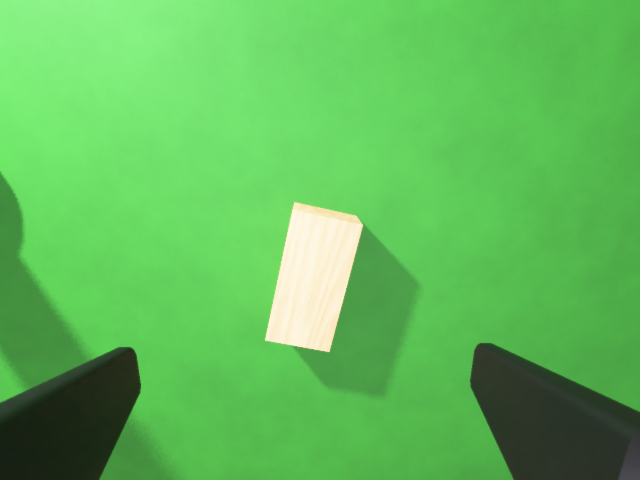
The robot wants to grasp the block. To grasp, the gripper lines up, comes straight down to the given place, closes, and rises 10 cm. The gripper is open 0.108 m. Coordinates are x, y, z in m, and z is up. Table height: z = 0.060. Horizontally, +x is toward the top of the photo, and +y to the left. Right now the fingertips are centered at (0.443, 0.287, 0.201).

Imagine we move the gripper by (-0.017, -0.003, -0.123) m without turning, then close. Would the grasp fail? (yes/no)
no

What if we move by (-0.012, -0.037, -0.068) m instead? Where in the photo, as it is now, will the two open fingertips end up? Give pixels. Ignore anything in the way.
(275, 307) and (478, 306)

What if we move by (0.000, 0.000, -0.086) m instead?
(211, 273) and (402, 273)
